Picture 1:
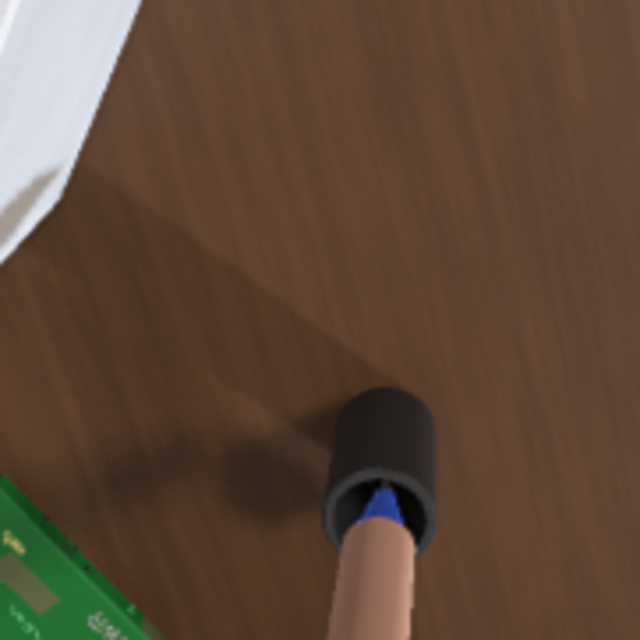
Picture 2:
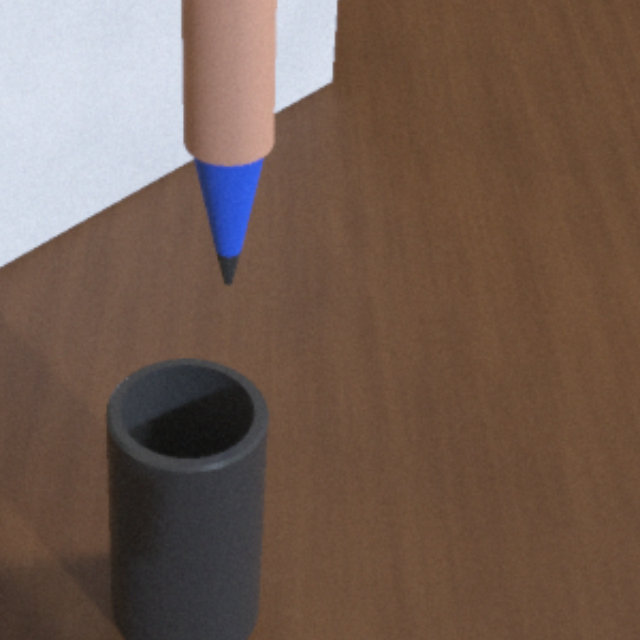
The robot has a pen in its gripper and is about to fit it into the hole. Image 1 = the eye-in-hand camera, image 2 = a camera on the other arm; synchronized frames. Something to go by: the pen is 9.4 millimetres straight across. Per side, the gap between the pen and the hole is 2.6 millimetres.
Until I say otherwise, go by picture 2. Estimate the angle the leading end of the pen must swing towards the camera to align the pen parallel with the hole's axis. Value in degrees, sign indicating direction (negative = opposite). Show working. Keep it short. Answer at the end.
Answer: If it were straight, the pen would be seen about 51° from end-on
It's seen about 52° from end-on
Its rear end leans 52 - 51 = 1° further from the camera, so its leading end points nearer to the camera
Answer: -1
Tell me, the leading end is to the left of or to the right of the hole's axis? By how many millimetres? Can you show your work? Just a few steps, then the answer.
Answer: Leading end at (228, 282), hole at (187, 410)
Gap along the axis ≈ 9.2 mm
Pushed straight in, it lands at (226, 346)
Its miss has a component of 38.0 px to the right
Scale that way ≈ 9.03 px/mm
Offset = 38.0 / 9.03 = 4.2 mm
Answer: right, 4.2 mm
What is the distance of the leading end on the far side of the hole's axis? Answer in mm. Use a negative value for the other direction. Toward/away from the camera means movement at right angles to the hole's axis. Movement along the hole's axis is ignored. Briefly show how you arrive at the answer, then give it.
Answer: Picture 2: leading end at (228, 282), hole at (187, 410)
Picture 1: leading end at (385, 482), hole at (379, 521)
Let g be the gap along the axis, d the offset away from picture 2's camera, and s the offset to the right in picture 2
s ≈ 4.2 mm
In picture 2 it looks 13.9 mm out along the axis: 0.73 g + 0.69 d - 0.01 s = 13.9
In picture 1 it looks -5.5 mm out along the axis: 0.49 g - 0.83 d - 0.28 s = -5.5
Solving: g = 9.1 mm, d = 10.6 mm
Answer: 10.6
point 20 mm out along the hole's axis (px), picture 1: (374, 590)
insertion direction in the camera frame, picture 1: [0.06, -0.49, 0.87]
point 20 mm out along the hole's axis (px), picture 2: (188, 263)
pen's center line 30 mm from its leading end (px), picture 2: (228, 45)
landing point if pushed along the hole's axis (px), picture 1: (387, 454)
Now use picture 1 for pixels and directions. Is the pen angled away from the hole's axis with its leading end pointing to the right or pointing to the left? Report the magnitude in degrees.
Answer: right, 1 degree
